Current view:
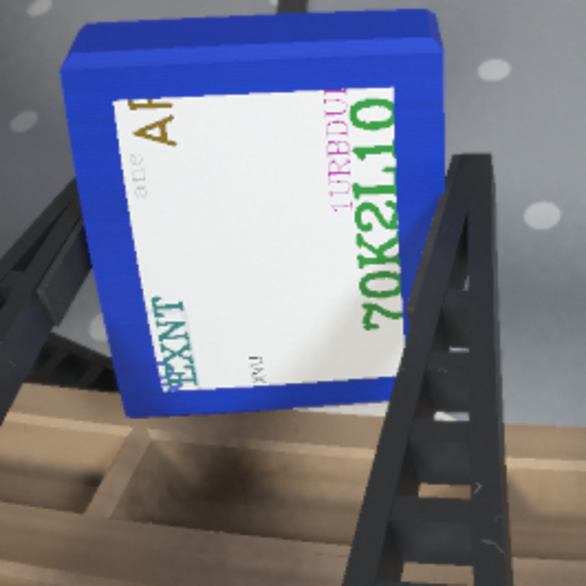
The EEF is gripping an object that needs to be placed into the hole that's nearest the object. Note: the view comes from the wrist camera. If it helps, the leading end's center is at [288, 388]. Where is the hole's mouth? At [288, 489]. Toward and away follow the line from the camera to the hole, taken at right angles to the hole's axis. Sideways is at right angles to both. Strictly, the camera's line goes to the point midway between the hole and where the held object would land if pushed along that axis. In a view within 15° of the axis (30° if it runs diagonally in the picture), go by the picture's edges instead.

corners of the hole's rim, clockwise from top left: [150, 433], [472, 460], [452, 548], [107, 512]
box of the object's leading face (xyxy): [138, 357, 441, 418]
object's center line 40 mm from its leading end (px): [256, 95]
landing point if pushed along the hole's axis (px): [303, 454]
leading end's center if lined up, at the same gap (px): [271, 421]
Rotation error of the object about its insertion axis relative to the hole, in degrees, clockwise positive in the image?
-17
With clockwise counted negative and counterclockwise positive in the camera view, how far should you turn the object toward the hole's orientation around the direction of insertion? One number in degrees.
-17°
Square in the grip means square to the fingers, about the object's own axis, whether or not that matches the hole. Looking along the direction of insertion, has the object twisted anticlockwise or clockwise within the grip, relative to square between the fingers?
anticlockwise
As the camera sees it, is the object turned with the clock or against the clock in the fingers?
against
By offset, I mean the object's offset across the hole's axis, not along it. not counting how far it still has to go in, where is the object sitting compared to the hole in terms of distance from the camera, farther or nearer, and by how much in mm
farther, 6.0 mm
